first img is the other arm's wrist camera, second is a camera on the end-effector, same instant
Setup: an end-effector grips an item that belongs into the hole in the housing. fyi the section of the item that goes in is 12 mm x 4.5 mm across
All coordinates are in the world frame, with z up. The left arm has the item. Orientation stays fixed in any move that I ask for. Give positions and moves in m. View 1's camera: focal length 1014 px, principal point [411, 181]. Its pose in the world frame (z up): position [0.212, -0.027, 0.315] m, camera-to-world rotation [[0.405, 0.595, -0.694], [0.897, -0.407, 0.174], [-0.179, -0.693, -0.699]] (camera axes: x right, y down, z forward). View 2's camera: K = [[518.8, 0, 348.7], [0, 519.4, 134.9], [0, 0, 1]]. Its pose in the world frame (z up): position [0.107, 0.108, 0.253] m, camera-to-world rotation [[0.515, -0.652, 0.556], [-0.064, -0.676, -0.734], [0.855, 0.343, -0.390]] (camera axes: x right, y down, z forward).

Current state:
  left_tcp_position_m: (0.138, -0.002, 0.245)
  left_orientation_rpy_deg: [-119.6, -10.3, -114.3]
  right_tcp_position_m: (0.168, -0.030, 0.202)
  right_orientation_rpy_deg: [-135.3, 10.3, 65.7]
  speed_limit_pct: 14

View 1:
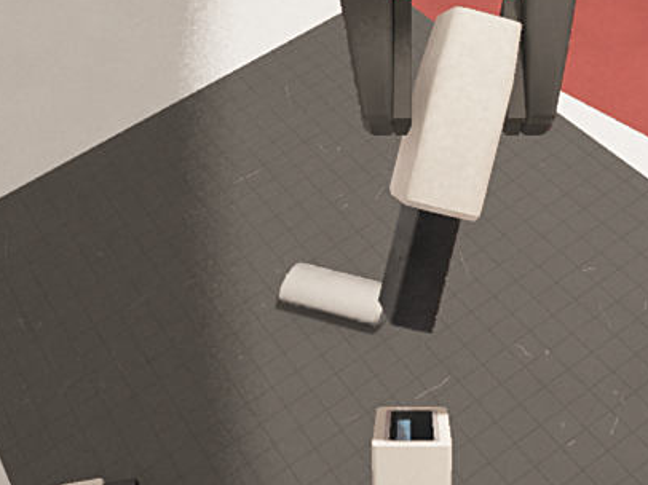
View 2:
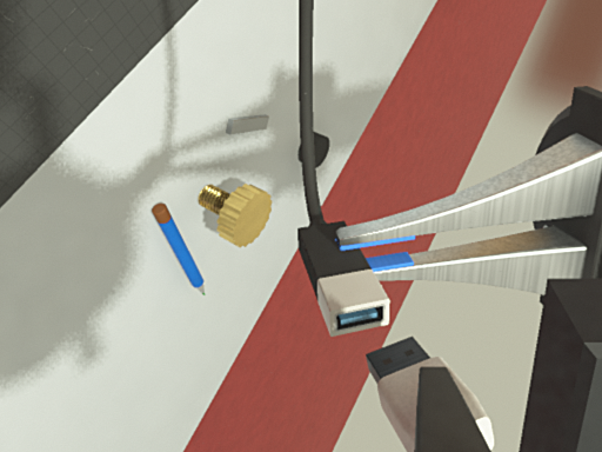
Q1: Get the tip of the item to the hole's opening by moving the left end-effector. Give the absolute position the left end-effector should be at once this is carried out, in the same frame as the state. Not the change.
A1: (0.143, -0.005, 0.234)
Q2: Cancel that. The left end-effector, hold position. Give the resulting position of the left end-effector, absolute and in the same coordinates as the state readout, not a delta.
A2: (0.138, -0.002, 0.245)
